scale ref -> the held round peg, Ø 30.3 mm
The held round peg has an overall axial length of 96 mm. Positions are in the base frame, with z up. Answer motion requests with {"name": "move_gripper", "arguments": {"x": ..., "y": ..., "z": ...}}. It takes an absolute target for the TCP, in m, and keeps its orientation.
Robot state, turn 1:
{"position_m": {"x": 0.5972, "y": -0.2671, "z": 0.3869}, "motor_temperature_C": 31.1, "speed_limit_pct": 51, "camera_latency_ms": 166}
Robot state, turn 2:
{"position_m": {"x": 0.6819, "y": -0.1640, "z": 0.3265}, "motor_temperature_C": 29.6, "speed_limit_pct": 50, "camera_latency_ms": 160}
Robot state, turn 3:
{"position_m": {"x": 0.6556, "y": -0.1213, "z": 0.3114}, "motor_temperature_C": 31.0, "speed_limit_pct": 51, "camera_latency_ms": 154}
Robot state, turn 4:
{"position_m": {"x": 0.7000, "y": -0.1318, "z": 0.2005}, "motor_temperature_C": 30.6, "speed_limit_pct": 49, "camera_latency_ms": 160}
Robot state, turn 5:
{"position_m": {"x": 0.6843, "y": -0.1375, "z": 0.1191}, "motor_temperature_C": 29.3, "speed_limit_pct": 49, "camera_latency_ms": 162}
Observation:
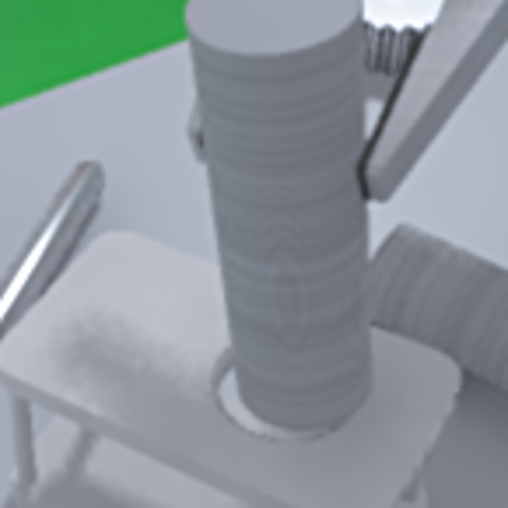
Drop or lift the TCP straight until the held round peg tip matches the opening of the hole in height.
{"name": "move_gripper", "arguments": {"x": 0.6843, "y": -0.1375, "z": 0.1144}}
